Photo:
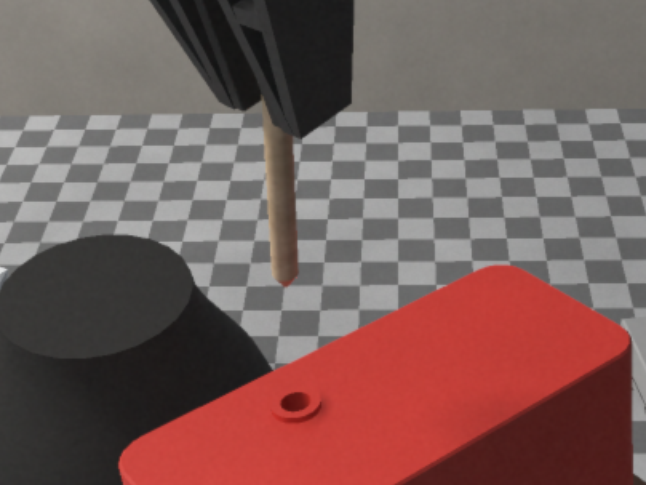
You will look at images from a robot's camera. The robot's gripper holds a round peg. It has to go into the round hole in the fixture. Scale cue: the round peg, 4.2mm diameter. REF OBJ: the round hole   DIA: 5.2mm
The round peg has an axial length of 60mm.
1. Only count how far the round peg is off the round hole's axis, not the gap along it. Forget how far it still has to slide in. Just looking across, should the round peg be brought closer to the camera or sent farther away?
farther away
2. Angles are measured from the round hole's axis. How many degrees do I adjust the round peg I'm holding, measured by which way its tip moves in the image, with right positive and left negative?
5°
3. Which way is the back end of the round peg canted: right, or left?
It's canted right.
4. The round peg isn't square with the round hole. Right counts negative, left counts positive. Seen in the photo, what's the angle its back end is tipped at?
-5°
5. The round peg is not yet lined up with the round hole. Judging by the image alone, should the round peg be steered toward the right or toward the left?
Toward the left
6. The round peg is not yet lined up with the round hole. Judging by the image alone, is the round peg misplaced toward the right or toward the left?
Toward the right
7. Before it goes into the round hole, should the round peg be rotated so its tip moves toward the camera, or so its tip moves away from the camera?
It should be rotated so its tip moves toward the camera.
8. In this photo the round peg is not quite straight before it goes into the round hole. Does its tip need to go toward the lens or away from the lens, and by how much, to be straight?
Toward the lens, 8°
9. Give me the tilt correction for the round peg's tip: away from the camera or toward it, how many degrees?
Toward the camera, 8°
